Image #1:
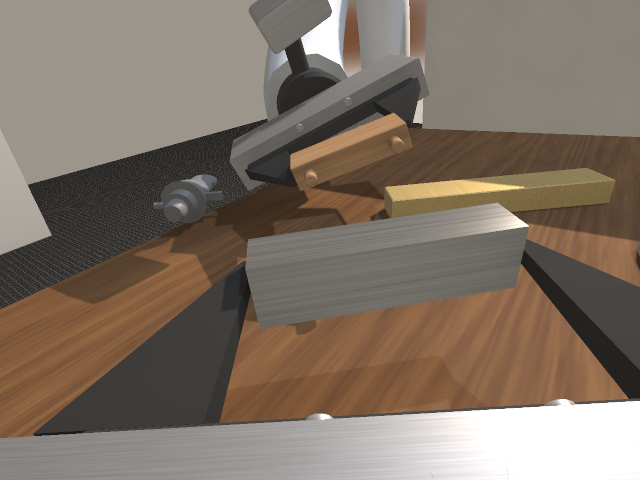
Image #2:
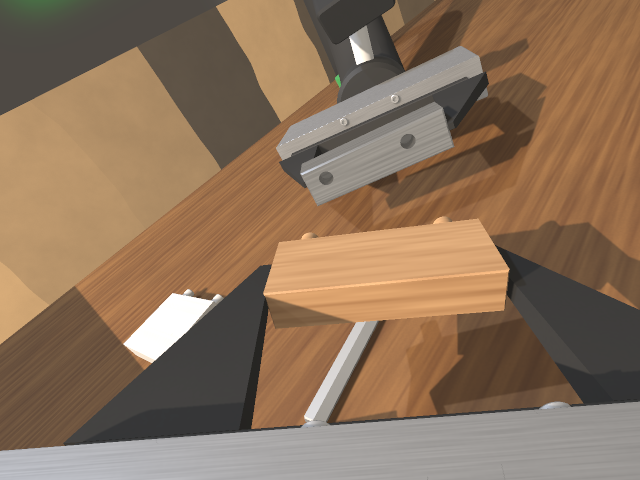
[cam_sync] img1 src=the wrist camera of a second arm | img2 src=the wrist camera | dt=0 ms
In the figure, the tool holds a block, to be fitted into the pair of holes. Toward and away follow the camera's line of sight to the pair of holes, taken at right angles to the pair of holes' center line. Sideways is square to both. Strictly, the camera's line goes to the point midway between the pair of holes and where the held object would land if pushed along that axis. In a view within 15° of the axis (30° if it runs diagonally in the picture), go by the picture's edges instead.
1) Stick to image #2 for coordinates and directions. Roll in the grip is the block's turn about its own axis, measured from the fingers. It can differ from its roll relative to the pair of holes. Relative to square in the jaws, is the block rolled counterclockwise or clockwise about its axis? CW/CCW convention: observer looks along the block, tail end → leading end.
counterclockwise

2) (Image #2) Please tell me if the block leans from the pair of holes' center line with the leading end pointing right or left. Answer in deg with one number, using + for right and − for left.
4

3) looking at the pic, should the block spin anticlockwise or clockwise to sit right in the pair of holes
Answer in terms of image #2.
anticlockwise

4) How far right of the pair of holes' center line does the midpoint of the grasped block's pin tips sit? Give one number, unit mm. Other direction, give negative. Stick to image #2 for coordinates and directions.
-3.9

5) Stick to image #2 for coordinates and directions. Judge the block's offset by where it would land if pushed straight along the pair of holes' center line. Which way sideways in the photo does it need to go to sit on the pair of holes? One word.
right

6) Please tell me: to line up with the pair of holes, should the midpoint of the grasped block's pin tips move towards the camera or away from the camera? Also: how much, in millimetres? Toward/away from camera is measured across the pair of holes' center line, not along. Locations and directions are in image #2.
towards, 0.4 mm

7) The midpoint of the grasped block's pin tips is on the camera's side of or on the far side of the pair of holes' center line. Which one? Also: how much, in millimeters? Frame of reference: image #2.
far side, 0.4 mm

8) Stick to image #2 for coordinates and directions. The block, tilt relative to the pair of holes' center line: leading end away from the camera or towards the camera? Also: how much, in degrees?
towards, 1 degree

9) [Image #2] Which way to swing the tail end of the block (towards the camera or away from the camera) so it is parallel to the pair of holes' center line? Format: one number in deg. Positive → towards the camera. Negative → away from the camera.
1
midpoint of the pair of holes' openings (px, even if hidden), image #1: [388, 239]
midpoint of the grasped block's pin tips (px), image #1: [354, 164]
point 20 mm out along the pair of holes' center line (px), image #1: [372, 211]
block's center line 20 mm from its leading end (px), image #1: [348, 152]
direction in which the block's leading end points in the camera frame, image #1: [0.06, 0.50, -0.86]
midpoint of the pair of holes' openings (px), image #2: [365, 160]
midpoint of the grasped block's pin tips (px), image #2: [374, 232]
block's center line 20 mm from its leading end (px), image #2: [378, 268]
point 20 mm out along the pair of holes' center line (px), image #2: [370, 174]
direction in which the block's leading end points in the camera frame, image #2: [0.07, -0.53, 0.84]
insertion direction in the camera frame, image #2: [0.01, -0.51, 0.86]
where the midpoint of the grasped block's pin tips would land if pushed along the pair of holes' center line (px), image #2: [358, 163]
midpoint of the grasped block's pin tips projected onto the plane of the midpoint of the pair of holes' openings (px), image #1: [401, 237]
